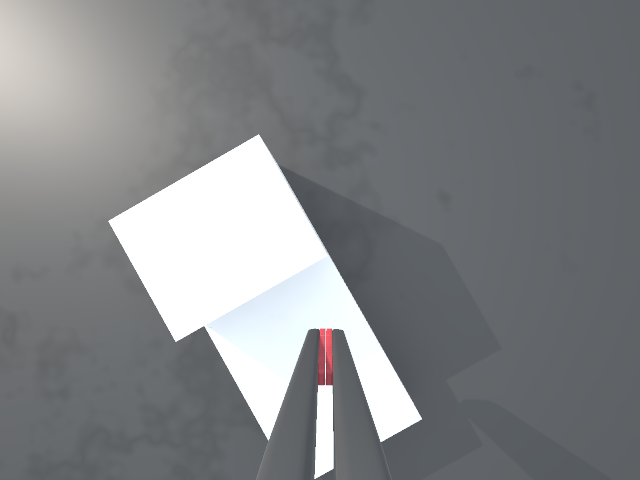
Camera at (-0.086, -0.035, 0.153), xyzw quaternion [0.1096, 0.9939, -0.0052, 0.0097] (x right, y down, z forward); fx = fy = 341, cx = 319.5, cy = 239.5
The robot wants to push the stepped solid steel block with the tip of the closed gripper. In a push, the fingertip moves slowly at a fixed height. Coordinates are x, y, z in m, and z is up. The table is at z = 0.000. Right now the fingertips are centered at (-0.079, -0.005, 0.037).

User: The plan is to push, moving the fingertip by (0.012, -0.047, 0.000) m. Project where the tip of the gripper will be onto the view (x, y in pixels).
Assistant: (261, 207)

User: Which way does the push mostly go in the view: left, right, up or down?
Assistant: up

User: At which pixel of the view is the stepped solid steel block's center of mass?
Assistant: (268, 292)

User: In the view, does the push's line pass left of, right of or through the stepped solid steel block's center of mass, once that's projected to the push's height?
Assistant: Right of it

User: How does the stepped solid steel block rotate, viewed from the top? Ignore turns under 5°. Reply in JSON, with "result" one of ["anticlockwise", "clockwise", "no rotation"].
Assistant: {"result": "anticlockwise"}

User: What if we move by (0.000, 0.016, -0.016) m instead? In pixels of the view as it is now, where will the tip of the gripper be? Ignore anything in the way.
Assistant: (335, 363)

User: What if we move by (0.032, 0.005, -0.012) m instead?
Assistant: (247, 356)
